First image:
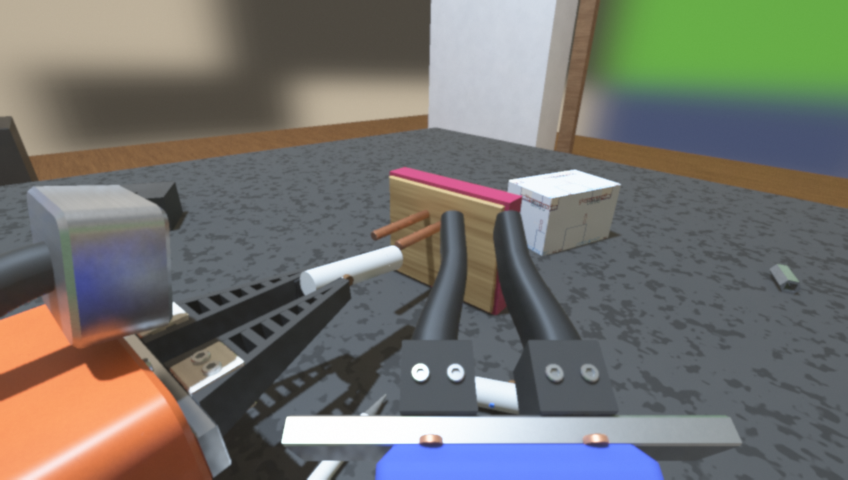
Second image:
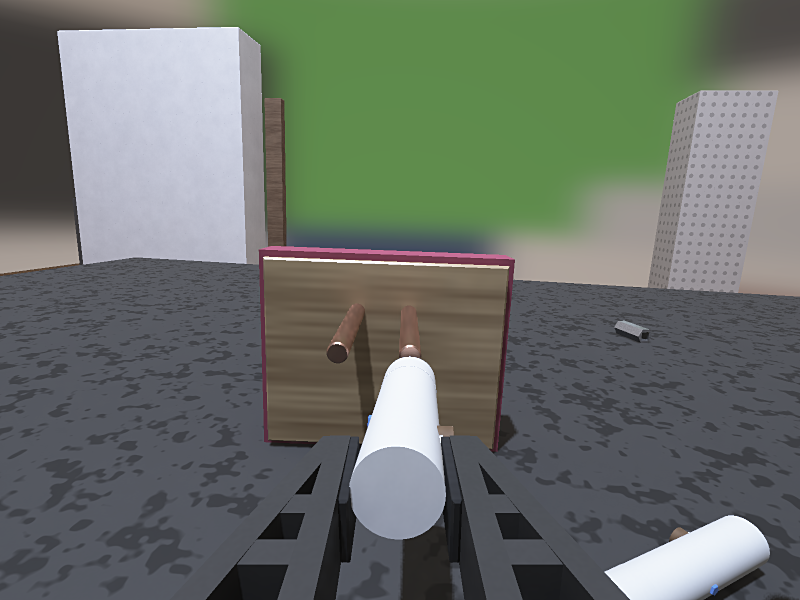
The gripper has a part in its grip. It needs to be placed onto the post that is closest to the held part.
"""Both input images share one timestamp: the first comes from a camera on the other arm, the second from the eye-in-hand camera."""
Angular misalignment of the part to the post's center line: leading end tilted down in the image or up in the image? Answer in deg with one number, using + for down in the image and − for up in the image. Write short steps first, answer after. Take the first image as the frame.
Leading end at (394, 257)
50 mm back along its center line: (319, 281)
If it were straight, that would be at (322, 293)
The difference has a component of 12.4 px up in the image
At about 2.08 px/mm, that's 12.4 / 2.08 = 6.0 mm
Its back end leans asin(6.0 / 50) = 7° that way, so its leading end points down in the image
Answer: 7
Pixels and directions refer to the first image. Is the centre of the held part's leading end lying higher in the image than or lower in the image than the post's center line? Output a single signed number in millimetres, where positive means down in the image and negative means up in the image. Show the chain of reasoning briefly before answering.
Leading end at (394, 257), post at (397, 246)
Gap along the axis ≈ 2.7 mm
Pushed straight on, it lands at (398, 255)
Its miss has a component of 8.8 px down in the image
Scale that way ≈ 1.75 px/mm
Offset = 8.8 / 1.75 = 5.0 mm
Answer: 5.0
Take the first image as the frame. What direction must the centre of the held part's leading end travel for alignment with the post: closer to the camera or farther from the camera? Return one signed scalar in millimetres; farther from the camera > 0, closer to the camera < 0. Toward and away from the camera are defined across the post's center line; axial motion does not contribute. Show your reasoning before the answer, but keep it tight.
The first image: leading end at (394, 257), post at (397, 246)
The second image: leading end at (409, 381), post at (410, 356)
Let g be the gap along the axis, d the offset away from the first image's camera, and s the offset downward in the first image
s ≈ 5.0 mm
In the first image it looks 4.3 mm out along the axis: 0.76 g + 0.65 d - 0.01 s = 4.3
In the second image it looks -0.3 mm across the axis (right is positive): -0.84 d + 0.54 s = -0.3
Solving: g = 2.7 mm, d = 3.6 mm
Answer: -3.6
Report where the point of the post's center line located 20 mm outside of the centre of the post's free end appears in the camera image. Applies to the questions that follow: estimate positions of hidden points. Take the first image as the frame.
(372, 258)
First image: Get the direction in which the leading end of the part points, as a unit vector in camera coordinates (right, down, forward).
[0.67, -0.20, 0.72]
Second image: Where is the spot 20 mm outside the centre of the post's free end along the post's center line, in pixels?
(411, 385)
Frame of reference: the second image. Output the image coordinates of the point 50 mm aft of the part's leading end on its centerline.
(399, 471)
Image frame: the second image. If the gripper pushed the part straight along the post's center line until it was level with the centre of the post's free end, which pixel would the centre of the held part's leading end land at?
(409, 377)
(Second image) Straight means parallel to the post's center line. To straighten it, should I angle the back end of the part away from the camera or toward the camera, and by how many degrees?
Away from the camera, 7 degrees
